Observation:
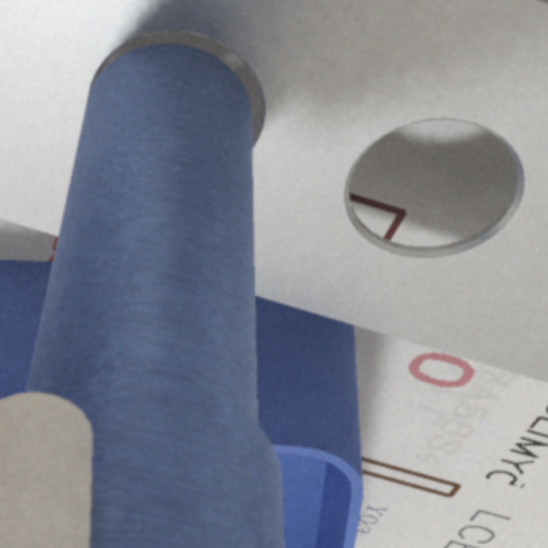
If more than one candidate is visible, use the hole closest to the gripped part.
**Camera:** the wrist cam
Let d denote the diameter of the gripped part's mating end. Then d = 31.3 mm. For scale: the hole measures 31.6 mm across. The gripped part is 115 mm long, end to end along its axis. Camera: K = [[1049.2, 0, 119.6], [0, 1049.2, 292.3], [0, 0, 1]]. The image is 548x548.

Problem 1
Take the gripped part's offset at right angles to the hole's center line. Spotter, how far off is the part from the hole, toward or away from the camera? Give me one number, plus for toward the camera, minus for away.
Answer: -0.8 mm
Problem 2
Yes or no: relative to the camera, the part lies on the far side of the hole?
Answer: Yes
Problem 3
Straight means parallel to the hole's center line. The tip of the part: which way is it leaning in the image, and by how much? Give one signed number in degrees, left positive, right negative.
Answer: 2°
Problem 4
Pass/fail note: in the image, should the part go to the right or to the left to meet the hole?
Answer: To the right
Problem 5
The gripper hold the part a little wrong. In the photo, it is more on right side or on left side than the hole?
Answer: Left side
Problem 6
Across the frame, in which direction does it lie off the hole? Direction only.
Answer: left
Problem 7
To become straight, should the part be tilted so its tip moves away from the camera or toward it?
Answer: It should be tilted so its tip moves toward the camera.
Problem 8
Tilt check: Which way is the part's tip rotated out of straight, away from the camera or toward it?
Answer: The tip is rotated 2° away from the camera.
